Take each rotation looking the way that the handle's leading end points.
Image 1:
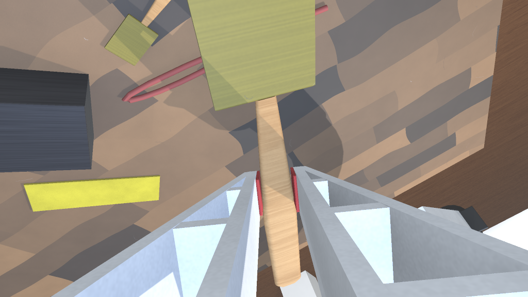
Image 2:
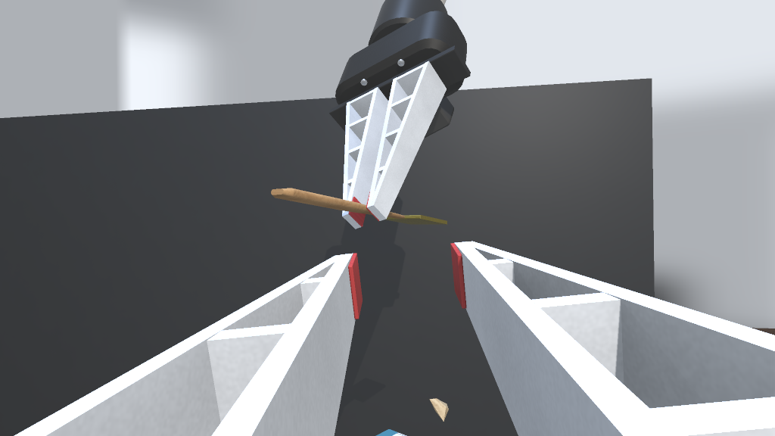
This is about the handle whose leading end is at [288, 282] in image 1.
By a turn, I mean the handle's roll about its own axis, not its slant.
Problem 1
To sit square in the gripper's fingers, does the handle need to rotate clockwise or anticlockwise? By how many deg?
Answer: 15° clockwise
